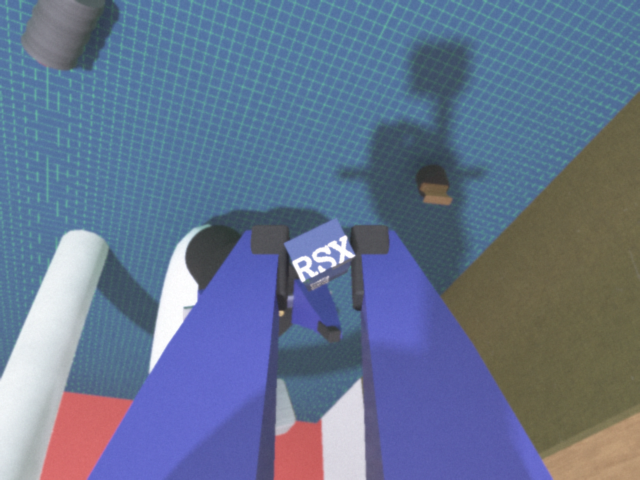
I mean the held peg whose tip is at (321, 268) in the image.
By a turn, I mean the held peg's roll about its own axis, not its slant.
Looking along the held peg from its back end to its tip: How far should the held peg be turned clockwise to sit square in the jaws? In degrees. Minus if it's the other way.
+26
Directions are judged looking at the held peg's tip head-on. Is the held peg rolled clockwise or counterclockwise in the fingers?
clockwise
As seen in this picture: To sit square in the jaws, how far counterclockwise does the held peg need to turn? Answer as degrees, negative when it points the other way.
-26
